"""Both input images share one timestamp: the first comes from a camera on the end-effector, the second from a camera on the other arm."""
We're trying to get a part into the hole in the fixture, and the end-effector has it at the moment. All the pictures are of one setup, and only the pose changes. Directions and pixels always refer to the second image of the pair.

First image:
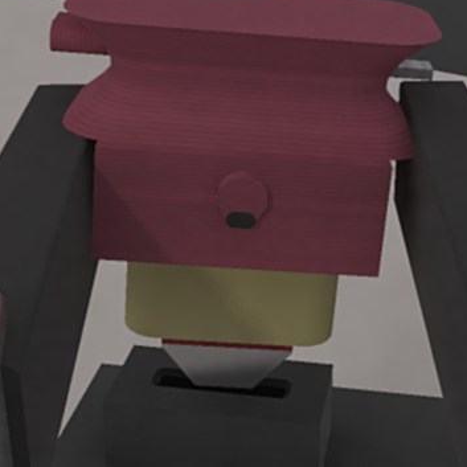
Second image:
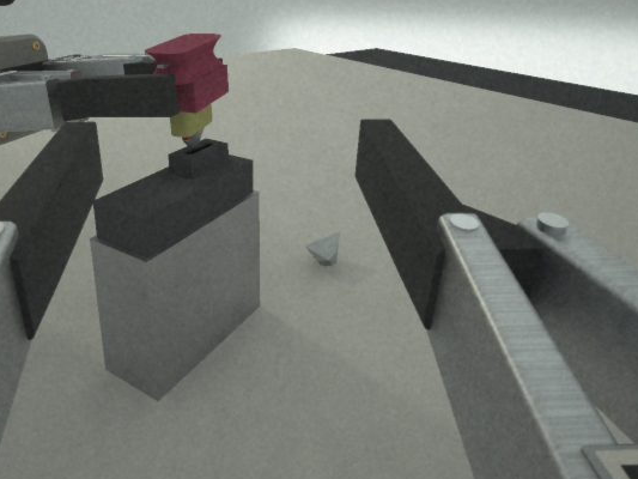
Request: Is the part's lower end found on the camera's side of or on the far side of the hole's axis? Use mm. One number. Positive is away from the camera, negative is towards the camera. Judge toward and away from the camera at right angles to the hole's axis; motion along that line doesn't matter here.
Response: 0.8
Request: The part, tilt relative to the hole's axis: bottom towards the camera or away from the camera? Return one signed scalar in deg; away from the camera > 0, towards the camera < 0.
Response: 3.3
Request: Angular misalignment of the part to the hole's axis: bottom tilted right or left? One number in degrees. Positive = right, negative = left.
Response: 2.4
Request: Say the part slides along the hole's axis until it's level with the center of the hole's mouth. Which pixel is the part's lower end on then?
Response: [194, 148]
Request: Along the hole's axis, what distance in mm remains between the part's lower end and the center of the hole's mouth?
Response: 1.3 mm

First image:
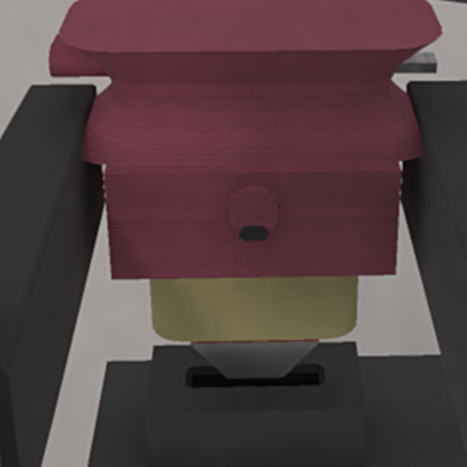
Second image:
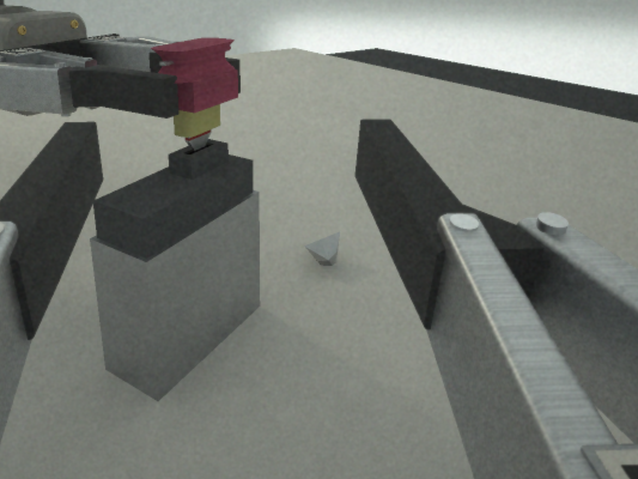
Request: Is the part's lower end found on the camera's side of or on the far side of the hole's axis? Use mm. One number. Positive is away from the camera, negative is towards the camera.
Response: 0.0
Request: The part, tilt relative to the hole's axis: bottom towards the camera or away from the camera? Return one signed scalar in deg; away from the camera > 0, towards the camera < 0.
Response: 0.0
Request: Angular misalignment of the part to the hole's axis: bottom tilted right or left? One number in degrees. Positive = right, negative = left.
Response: 0.0
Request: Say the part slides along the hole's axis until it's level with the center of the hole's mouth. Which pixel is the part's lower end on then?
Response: [198, 148]
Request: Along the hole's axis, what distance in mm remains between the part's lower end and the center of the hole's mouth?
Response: 0.2 mm
